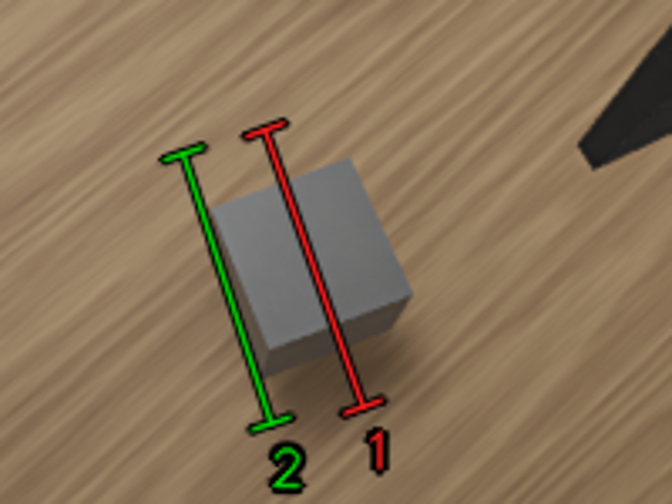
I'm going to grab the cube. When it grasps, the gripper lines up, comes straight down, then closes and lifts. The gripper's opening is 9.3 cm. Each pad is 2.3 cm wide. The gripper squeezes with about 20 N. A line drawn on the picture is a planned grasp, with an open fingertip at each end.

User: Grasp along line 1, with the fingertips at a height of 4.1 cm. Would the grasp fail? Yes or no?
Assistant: No
